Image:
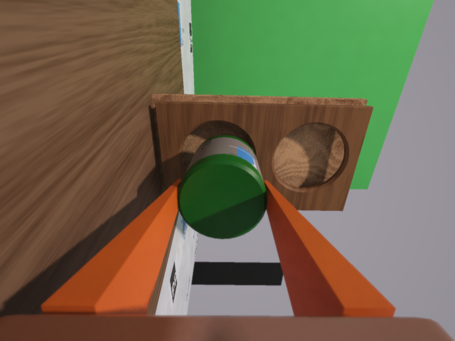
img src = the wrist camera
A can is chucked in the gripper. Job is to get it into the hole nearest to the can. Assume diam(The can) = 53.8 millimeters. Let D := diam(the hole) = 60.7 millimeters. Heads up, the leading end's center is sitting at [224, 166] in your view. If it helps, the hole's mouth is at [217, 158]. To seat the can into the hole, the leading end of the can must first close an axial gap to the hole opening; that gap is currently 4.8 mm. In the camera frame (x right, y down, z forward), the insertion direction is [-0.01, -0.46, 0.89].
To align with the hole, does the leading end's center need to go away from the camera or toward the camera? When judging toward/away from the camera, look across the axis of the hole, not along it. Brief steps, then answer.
Leading end at [224, 166], hole at [217, 158]
Gap along the axis ≈ 4.8 mm
Pushed straight in, it lands at [224, 163]
Its miss has a component of 5.4 px away from the camera
Scale that way ≈ 1.08 px/mm
Offset = 5.4 / 1.08 = 5.0 mm
=> toward
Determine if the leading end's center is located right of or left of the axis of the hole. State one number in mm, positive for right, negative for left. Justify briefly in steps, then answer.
Leading end at [224, 166], hole at [217, 158]
Gap along the axis ≈ 4.8 mm
Pushed straight in, it lands at [224, 163]
Its miss has a component of 7.3 px right
Scale that way ≈ 1.19 px/mm
Offset = 7.3 / 1.19 = 6.1 mm
=> +6.1
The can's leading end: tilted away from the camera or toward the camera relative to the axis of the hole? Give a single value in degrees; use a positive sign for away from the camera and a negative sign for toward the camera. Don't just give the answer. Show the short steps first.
Leading end at [224, 166]
50 mm back along its center line: [222, 194]
If it were straight, that would be at [224, 200]
The difference has a component of 6.1 px toward the camera
At about 1.31 px/mm, that's 6.1 / 1.31 = 4.7 mm
Its rear end leans asin(4.7 / 50) = 5° that way, so its leading end points away from the camera
=> +5
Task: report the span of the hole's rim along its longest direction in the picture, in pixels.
72 px
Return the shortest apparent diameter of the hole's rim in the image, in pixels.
66 px
